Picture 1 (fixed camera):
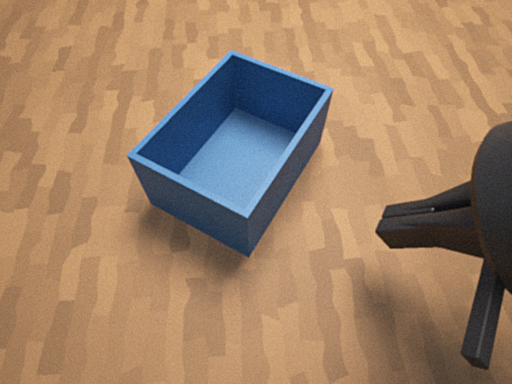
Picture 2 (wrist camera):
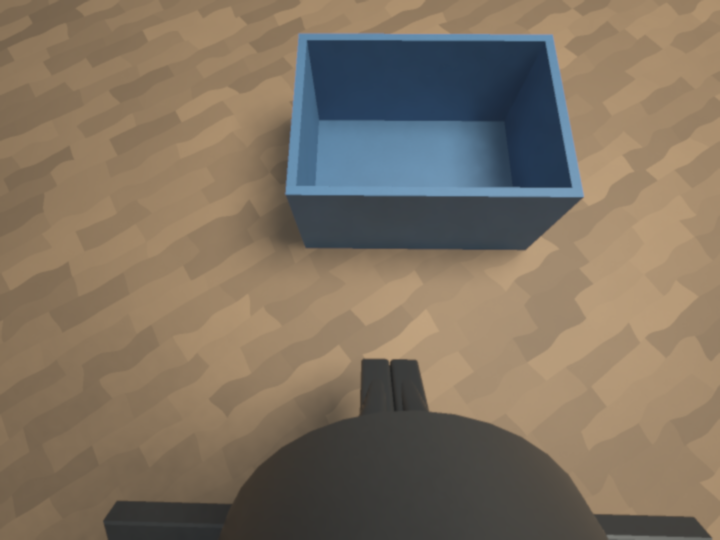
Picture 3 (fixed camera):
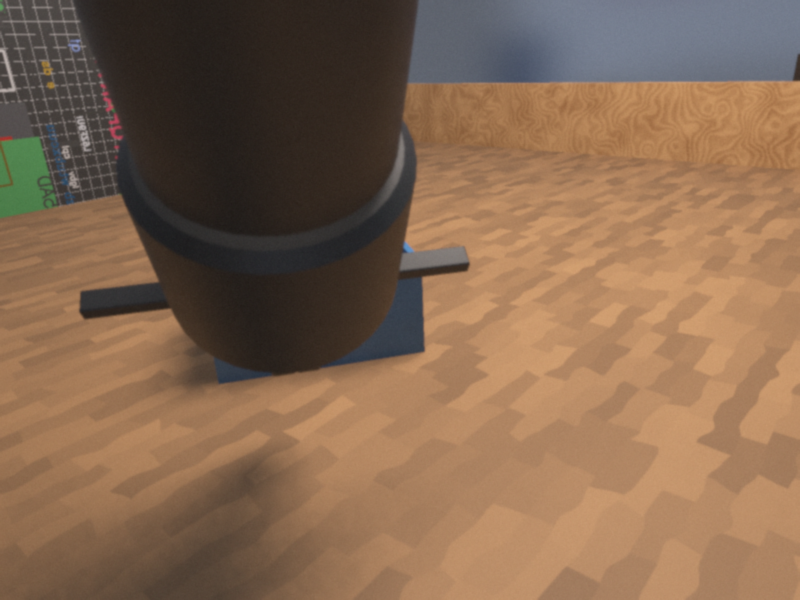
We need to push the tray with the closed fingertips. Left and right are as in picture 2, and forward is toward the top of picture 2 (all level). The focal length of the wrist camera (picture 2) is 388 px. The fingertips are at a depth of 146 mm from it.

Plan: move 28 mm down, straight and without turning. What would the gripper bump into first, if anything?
Nothing

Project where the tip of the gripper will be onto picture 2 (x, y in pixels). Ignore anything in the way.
(384, 380)

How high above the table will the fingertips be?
18 mm

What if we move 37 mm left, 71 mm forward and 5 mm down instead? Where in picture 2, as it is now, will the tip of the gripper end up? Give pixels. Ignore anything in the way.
(302, 213)

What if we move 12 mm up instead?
(391, 375)

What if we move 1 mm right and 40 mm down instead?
(386, 382)

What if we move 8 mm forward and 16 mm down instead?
(385, 358)

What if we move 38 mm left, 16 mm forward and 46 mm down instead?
(305, 350)

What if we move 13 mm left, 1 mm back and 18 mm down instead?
(354, 380)
